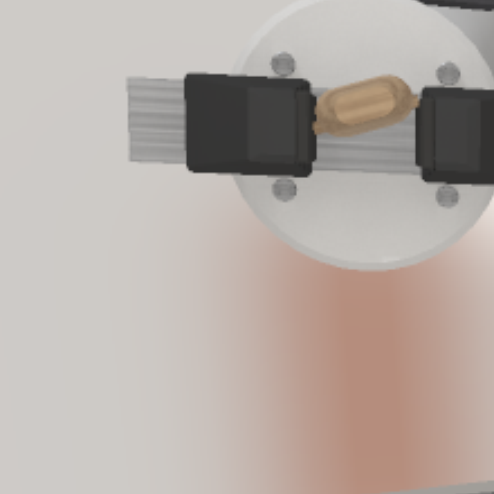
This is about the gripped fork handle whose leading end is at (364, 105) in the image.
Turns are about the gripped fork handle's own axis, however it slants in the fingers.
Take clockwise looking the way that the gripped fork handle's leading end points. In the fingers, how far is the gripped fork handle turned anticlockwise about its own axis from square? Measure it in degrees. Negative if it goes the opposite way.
-18
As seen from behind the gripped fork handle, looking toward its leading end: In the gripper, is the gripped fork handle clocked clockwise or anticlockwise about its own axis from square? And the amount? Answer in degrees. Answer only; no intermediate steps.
18° clockwise
